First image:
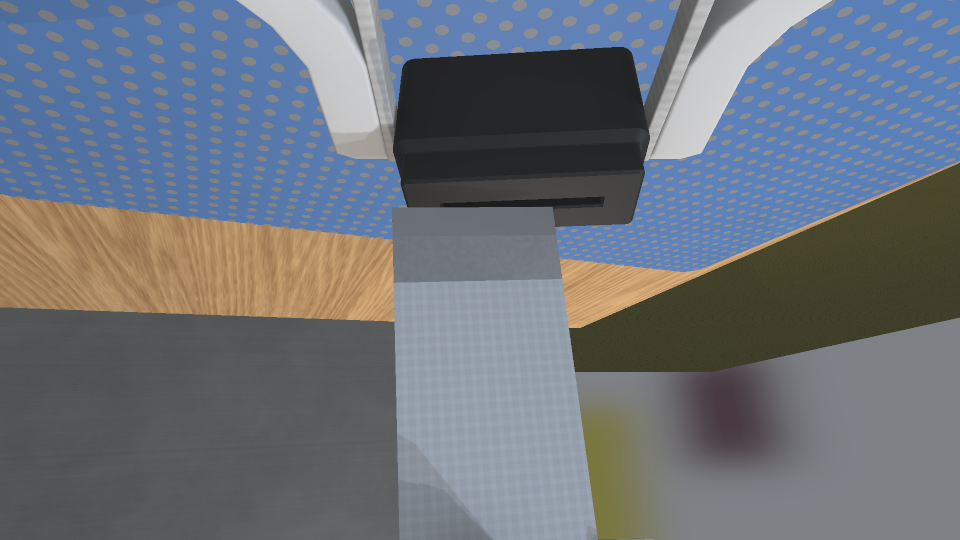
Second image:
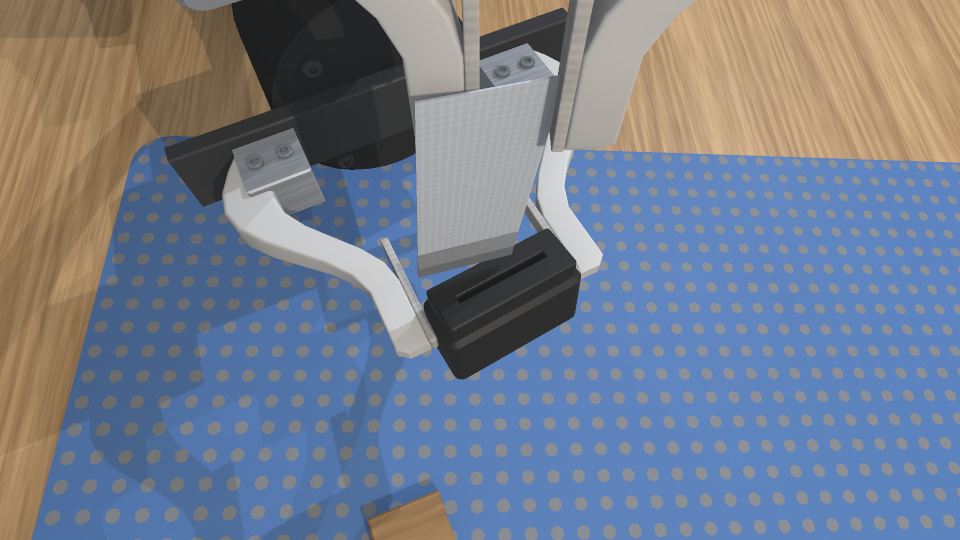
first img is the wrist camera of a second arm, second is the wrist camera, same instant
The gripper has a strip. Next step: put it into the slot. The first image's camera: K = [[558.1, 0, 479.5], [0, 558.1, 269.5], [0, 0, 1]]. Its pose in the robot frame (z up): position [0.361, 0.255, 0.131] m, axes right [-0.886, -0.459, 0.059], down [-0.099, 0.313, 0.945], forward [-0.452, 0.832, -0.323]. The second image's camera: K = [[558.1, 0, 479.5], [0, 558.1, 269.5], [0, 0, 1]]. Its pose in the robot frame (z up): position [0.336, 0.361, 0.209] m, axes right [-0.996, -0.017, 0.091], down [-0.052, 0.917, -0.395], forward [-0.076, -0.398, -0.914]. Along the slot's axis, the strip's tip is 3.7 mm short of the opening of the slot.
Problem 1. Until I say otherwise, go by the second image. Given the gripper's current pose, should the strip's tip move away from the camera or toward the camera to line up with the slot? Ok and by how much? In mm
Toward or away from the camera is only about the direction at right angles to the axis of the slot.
toward, 1.4 mm

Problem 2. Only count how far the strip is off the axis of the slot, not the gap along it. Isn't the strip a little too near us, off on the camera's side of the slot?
No

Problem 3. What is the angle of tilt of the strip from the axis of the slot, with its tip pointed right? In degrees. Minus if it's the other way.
-8

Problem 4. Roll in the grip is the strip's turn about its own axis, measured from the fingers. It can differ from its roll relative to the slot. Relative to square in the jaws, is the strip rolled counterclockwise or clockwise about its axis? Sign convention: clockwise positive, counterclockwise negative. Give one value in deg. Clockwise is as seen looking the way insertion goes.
-17

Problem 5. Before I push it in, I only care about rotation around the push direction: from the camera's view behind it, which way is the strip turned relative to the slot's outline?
Clockwise

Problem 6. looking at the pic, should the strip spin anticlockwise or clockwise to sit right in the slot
anticlockwise

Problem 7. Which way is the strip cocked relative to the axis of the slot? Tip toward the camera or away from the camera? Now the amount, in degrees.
away, 8°

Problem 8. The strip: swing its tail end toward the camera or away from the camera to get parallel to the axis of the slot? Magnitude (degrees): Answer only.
away, 8°
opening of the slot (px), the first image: (521, 205)
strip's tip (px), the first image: (473, 208)
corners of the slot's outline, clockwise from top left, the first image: (441, 204), (602, 197), (601, 205), (443, 212)
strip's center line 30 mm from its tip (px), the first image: (493, 453)
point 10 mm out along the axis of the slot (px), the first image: (524, 266)
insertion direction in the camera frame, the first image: [0.00, -0.85, 0.52]
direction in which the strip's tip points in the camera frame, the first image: [-0.08, -0.93, 0.36]
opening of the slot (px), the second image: (501, 276)
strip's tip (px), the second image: (465, 264)
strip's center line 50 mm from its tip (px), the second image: (491, 98)
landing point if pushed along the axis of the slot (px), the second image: (466, 274)
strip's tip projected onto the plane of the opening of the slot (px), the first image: (474, 185)
